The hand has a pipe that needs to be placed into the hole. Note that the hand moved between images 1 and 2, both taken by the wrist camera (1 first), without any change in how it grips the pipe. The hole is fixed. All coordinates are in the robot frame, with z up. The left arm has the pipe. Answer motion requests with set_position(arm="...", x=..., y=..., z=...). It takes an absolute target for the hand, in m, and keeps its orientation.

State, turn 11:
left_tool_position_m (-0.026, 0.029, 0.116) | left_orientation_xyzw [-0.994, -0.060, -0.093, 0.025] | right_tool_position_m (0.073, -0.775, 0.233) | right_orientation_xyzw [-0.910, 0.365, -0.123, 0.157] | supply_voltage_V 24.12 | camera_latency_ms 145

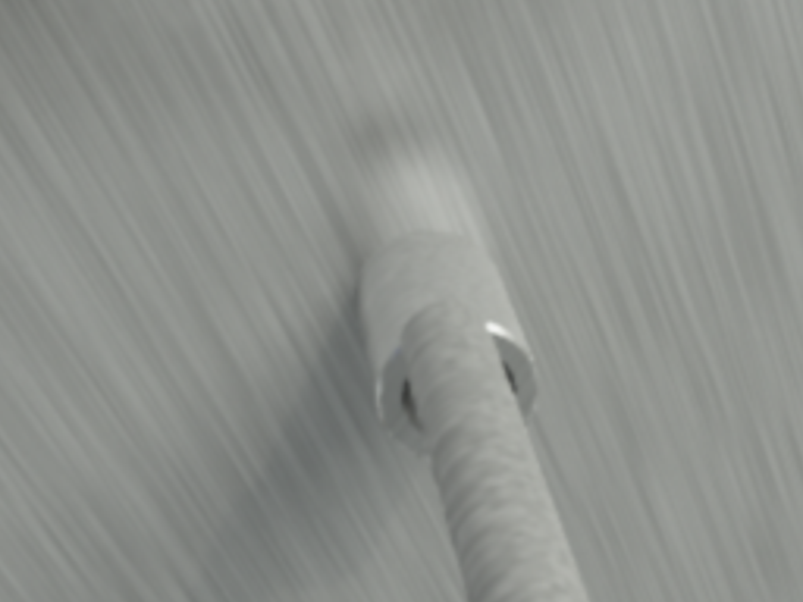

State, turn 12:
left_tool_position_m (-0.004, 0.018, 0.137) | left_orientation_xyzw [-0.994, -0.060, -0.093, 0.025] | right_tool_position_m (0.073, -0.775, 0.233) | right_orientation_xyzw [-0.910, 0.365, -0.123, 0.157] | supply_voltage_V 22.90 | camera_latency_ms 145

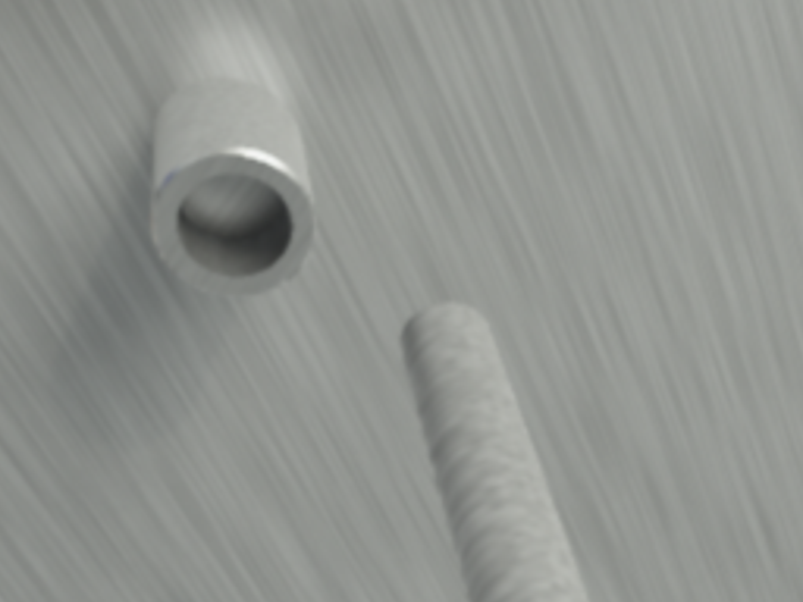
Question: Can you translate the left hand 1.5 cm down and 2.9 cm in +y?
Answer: set_position(arm="left", x=-0.004, y=0.047, z=0.122)
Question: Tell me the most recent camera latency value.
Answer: 145 ms
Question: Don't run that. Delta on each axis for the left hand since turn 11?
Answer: (0.022, -0.011, 0.021)
